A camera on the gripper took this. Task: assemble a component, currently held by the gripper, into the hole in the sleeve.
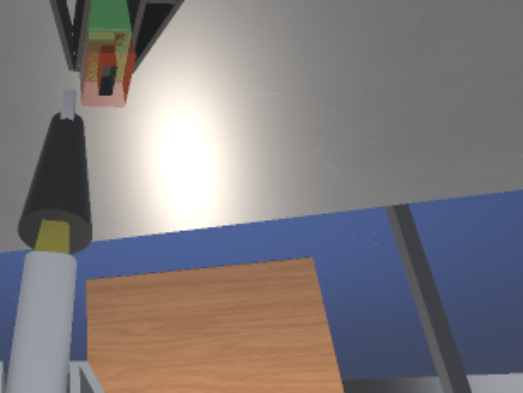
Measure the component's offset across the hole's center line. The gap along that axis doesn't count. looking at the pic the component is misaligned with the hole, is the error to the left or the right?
to the left
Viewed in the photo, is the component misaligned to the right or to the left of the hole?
Left
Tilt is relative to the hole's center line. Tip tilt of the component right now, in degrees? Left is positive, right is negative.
-7°
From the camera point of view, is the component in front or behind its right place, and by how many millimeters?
Behind, 6 mm
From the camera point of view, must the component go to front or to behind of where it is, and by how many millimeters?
To front, 6 mm
